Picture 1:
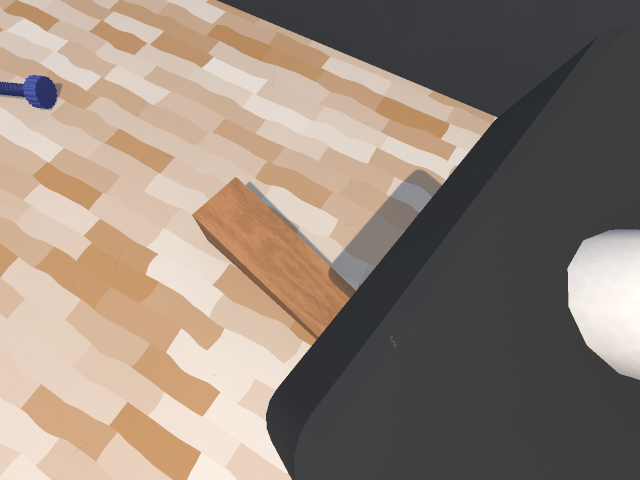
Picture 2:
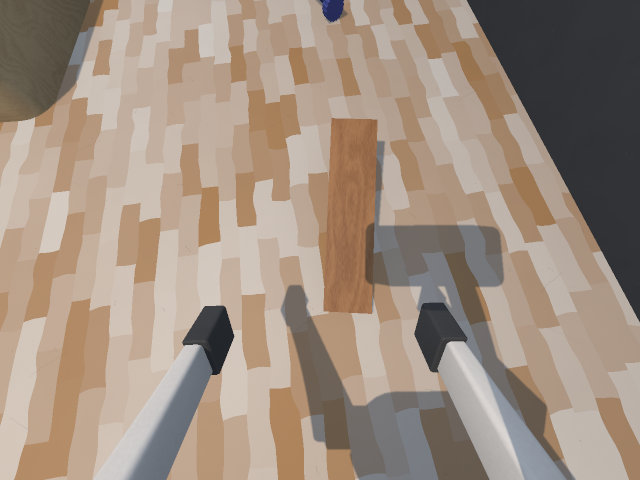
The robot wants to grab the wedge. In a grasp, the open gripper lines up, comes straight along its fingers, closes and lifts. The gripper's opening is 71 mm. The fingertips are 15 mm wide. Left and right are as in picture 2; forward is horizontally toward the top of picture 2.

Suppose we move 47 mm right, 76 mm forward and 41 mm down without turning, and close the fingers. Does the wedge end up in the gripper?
No

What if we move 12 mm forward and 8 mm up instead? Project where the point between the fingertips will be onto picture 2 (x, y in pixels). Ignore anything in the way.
(323, 287)

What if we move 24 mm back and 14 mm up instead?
(324, 409)
